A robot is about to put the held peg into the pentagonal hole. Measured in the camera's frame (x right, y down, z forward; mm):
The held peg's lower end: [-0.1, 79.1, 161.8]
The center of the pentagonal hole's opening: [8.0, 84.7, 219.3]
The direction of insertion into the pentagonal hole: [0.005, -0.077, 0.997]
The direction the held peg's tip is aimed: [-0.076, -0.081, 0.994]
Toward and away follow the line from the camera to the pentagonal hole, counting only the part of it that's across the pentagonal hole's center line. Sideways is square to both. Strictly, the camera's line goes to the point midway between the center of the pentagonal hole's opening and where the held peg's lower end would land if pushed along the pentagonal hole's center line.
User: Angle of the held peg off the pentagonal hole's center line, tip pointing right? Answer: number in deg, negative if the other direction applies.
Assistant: -5
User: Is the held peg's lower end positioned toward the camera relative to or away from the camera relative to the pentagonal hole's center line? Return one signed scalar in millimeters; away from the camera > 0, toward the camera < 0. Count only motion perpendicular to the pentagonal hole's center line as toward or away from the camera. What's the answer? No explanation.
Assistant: -10
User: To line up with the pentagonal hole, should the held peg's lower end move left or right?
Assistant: Right
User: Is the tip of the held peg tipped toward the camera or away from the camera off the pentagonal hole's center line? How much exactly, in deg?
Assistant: 0 deg
